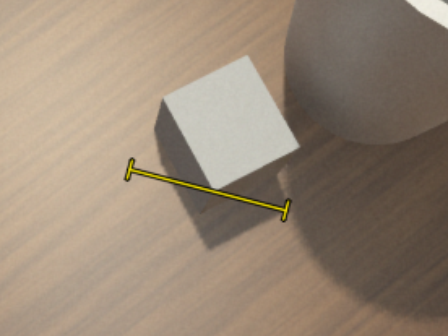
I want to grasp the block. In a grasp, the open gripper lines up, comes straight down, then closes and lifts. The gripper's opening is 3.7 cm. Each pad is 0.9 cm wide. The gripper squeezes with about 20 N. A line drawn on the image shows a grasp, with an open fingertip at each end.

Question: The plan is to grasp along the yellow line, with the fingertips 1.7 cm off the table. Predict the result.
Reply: It slips out as the fingers close.
